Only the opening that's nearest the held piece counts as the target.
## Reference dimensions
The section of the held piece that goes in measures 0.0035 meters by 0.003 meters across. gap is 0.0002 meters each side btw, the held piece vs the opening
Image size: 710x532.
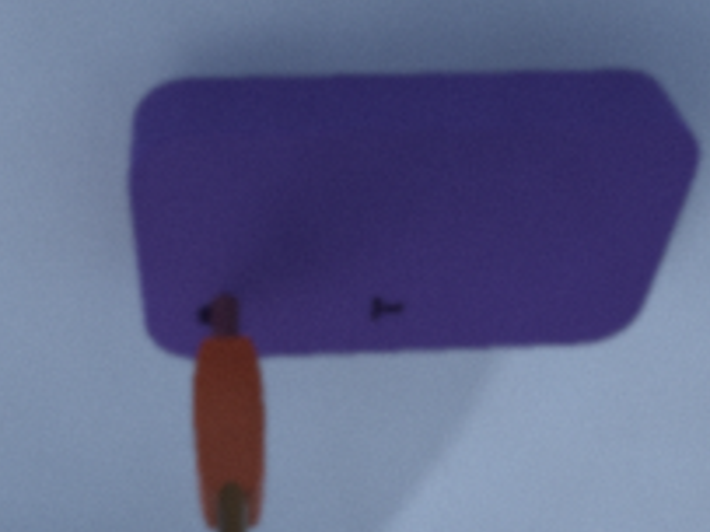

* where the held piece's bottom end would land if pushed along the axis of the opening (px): (224, 296)
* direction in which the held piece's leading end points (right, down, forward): [-0.07, -0.71, 0.70]
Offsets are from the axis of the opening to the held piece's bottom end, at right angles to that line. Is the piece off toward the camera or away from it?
toward
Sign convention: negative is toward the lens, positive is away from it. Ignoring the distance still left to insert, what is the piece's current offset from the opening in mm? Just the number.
-3
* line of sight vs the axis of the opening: 44.8 degrees
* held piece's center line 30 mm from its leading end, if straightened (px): (234, 530)
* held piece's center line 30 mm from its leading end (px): (232, 530)
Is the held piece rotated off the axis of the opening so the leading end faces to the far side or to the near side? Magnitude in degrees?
0.0 degrees
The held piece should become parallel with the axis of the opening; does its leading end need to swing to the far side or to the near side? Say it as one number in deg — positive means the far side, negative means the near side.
0.0
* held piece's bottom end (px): (225, 302)
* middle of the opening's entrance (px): (212, 315)
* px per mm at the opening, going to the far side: 6.2
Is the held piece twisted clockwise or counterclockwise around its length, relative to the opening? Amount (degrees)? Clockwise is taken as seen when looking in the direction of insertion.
Hard to tell from this view: probably between 5.0 degrees clockwise and 33.0 degrees counterclockwise. I'd look again from closer, or from another side.
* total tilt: 0.2 degrees
